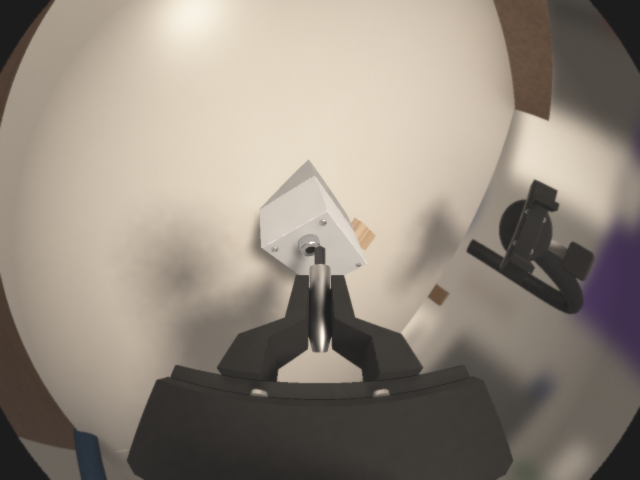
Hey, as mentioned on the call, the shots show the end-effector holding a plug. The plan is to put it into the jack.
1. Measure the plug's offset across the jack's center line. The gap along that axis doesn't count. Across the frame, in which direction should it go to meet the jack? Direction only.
left
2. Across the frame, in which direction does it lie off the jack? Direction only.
right
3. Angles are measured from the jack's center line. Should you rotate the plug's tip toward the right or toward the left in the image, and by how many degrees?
Toward the left, 13°
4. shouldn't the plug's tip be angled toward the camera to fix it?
no
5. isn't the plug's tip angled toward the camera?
yes
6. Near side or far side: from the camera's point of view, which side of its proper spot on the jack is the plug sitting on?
Near side
